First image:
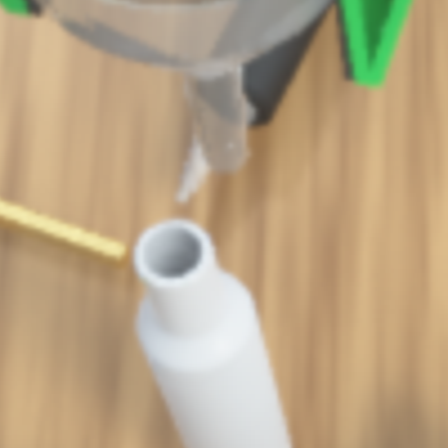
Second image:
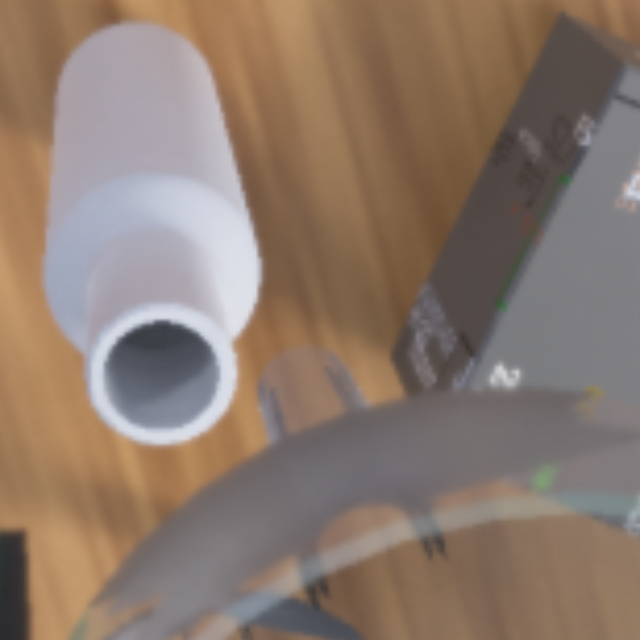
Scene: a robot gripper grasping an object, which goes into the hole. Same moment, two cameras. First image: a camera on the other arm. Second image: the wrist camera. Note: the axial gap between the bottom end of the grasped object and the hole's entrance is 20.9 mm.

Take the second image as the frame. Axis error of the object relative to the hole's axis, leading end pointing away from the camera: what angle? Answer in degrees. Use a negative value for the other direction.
1
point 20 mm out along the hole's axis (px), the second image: (171, 489)
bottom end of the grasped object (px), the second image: (305, 391)
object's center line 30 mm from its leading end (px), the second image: (392, 608)
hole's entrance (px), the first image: (172, 252)
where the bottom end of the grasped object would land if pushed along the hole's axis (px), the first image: (243, 225)
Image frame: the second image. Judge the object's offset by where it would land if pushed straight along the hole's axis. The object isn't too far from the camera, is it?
No, it isn't.
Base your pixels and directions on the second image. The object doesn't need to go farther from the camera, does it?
Yes, it does.
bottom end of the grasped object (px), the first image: (225, 154)
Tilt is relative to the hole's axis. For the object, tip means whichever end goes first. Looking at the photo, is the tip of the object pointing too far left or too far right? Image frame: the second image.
It's pointing too far left.
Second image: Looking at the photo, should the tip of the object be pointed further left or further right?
It should be pointed further right.
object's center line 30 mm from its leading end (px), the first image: (204, 27)
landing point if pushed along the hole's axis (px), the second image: (276, 285)
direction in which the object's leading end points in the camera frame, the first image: [-0.07, 0.42, 0.90]
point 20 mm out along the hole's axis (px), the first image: (149, 186)
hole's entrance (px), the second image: (161, 376)
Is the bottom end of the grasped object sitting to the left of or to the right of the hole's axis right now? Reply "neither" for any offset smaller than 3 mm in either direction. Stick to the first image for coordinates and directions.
right
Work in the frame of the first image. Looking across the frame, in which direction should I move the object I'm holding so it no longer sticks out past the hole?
To the left.
